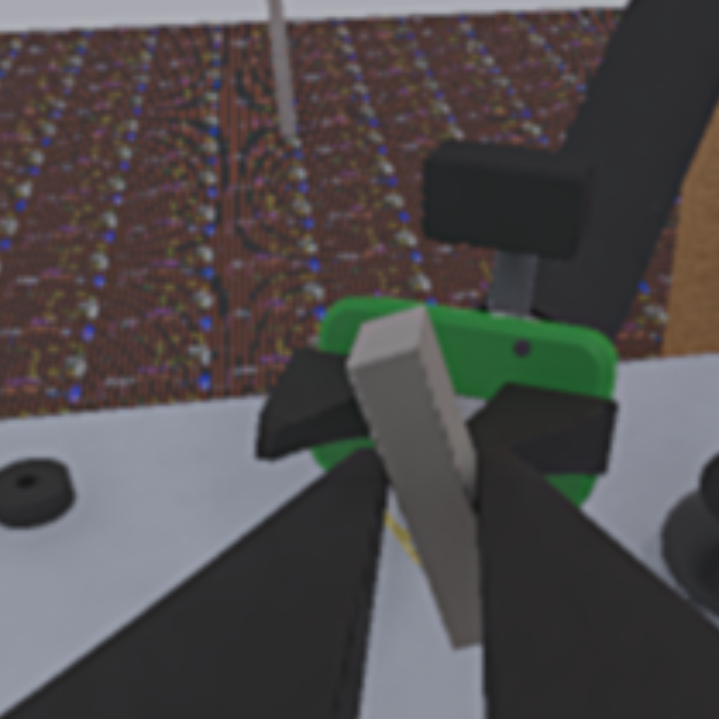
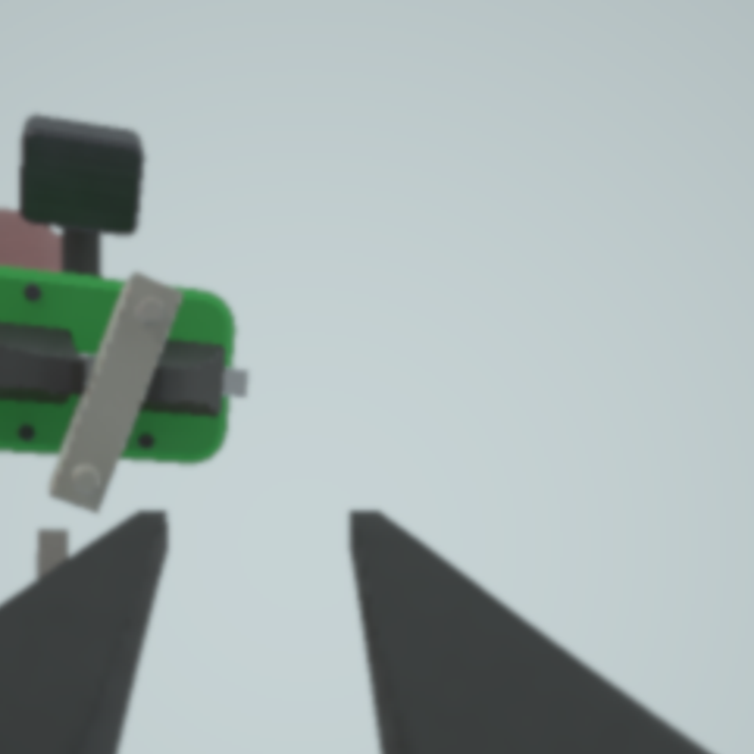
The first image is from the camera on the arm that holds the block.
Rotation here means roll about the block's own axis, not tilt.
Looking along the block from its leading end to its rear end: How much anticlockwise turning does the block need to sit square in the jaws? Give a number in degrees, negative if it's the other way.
17

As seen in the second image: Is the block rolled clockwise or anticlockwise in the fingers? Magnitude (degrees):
Clockwise, 17°

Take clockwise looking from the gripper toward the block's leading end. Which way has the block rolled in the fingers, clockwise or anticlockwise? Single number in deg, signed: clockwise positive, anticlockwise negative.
-17
